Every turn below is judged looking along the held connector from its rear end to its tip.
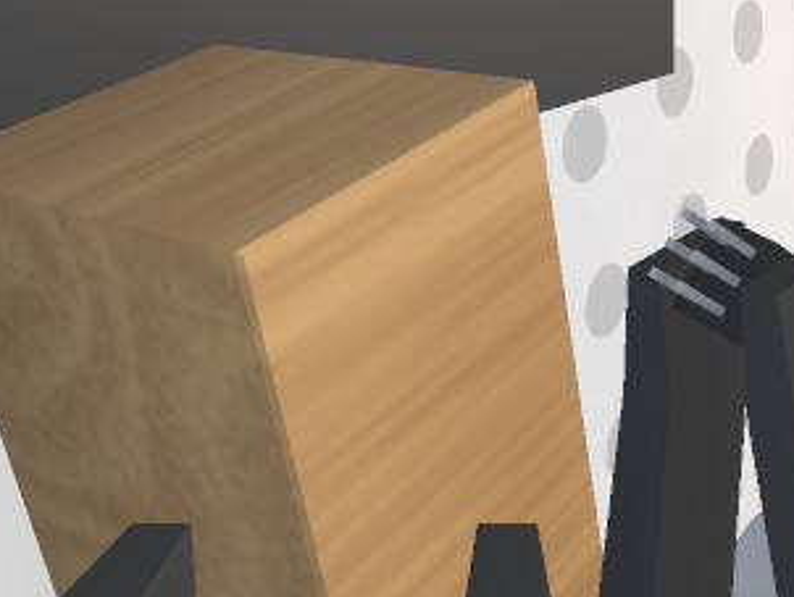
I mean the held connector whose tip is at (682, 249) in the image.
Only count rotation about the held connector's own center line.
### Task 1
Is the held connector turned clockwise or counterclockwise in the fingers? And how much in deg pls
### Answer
14° counterclockwise
